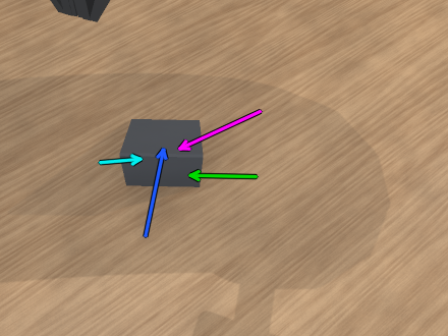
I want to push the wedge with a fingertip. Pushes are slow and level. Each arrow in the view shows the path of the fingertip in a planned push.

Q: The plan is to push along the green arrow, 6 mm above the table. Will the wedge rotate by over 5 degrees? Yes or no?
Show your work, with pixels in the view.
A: The push goes from (256, 176) to (190, 175).
In the view, it goes mostly left.
The center of mass is at (163, 152). Projected to the push's height, it's at (163, 158).
The push's line passes below the center of mass.
Pushing left, below the center of mass, turns it clockwise.
Answer: Yes
